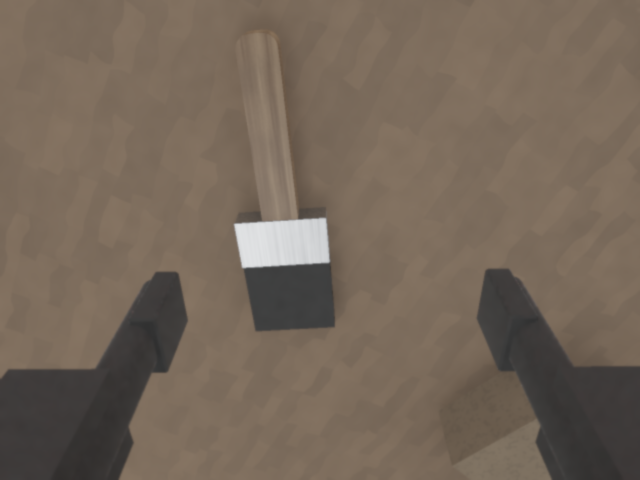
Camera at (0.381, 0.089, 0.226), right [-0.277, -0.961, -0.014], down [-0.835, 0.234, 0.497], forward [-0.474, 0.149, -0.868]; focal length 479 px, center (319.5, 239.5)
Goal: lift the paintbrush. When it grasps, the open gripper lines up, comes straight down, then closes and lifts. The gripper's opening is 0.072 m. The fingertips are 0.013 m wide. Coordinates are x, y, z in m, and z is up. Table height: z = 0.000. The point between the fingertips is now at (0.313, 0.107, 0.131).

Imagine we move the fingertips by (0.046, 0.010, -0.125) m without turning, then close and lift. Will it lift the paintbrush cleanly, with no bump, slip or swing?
Yes

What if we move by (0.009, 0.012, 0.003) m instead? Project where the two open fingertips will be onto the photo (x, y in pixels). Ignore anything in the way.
(117, 287) and (426, 284)

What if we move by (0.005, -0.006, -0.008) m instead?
(206, 258) and (494, 255)

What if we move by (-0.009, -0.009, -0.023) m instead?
(246, 267) and (494, 265)

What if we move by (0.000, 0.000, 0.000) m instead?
(182, 297) and (478, 294)

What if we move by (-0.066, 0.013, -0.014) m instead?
(240, 432) and (453, 432)

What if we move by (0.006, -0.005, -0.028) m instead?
(218, 219) and (469, 216)

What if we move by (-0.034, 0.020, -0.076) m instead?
(220, 262) and (390, 260)

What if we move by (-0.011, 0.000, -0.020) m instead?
(217, 285) and (465, 283)
